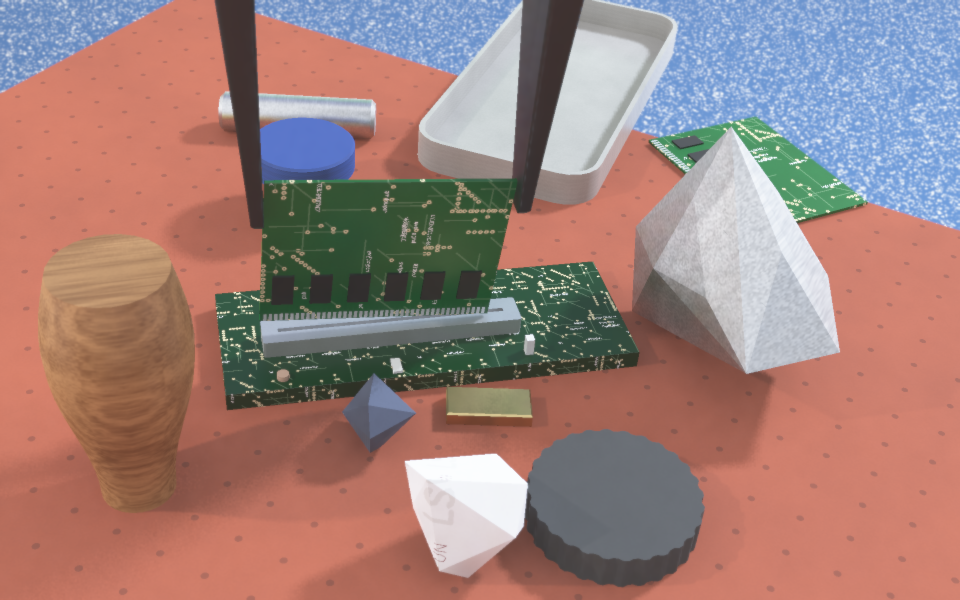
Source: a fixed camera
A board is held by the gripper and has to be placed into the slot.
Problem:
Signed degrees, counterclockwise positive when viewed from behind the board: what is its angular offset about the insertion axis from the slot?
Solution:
-2
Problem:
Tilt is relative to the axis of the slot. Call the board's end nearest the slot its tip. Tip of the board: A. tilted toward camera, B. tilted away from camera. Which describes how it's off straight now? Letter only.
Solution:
B
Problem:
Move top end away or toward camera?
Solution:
away
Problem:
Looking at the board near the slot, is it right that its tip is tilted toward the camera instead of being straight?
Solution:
No
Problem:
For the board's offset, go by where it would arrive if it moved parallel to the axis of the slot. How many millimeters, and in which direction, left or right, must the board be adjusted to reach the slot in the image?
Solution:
6.6 mm, right
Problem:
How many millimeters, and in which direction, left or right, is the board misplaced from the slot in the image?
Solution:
6.6 mm, left
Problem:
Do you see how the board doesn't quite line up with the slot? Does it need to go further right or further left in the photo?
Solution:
It needs to go further right.
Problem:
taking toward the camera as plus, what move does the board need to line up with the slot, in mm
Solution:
-2.6 mm
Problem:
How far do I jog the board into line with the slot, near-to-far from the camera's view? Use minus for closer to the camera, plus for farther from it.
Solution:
+2.6 mm
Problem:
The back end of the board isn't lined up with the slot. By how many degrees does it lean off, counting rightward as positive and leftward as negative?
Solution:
+4°
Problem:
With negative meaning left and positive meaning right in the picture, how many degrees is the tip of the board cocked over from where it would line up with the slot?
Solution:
-4°
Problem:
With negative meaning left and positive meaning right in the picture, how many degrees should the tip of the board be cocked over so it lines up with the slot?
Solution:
4°
